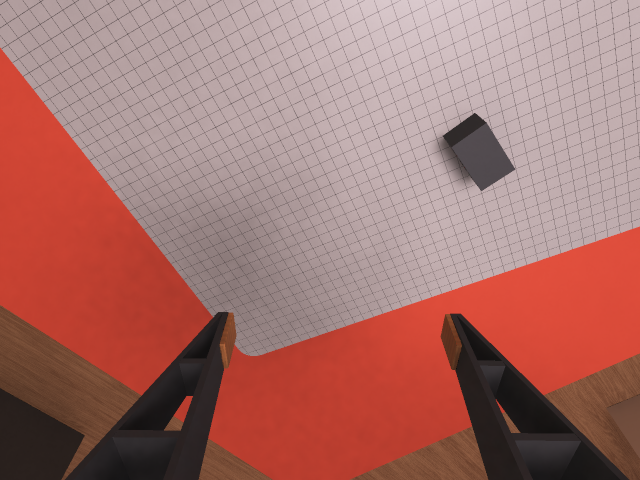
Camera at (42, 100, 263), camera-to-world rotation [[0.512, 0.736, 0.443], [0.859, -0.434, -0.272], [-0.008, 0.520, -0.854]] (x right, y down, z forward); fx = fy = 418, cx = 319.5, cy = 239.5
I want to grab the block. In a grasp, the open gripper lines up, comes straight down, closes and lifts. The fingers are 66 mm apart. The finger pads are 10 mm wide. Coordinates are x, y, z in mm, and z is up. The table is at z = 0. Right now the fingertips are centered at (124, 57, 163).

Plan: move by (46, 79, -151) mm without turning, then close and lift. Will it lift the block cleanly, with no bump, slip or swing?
Yes.
